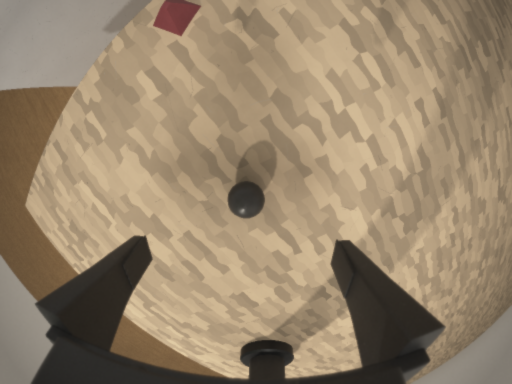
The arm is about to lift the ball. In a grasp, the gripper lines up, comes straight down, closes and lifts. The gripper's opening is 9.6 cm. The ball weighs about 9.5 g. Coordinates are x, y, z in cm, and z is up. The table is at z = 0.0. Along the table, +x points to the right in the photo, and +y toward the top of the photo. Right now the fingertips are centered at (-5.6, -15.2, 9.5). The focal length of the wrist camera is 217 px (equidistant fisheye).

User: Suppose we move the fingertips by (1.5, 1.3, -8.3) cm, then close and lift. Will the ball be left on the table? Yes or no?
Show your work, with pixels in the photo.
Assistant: Open fingertips: (207, 177) and (322, 178)
Their height above the table: 1.2 cm
Way in: clear.
The fingers overlap it by 1.4 cm from their tips.
They only catch its edge, so the first finger pushes it aside.
Answer: Yes

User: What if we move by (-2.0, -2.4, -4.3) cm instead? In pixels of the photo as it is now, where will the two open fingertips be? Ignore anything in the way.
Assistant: (156, 238) and (283, 243)

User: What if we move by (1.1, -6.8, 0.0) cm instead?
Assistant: (191, 324) and (327, 325)

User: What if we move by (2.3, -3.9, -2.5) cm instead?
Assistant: (207, 273) and (342, 272)

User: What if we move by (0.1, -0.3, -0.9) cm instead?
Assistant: (159, 243) and (329, 247)
